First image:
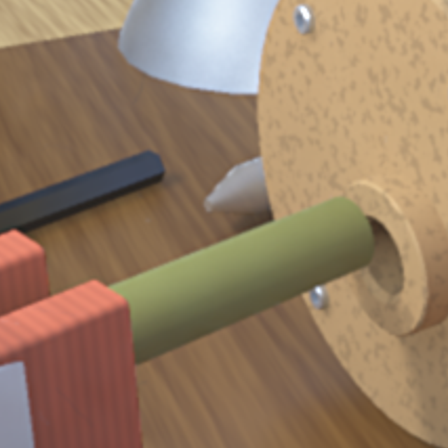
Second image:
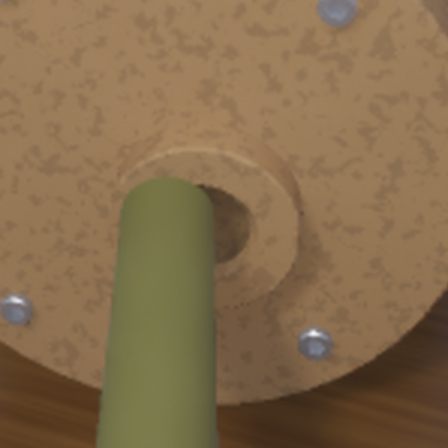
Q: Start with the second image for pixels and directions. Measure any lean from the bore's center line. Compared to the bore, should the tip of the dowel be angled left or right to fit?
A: Right.
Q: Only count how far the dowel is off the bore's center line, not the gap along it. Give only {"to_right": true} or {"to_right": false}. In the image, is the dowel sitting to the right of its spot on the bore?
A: {"to_right": false}
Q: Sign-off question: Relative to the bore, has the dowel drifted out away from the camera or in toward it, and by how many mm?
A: In toward the camera, 3.0 mm
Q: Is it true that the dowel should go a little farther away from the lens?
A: Yes
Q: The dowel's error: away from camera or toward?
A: Toward the camera.
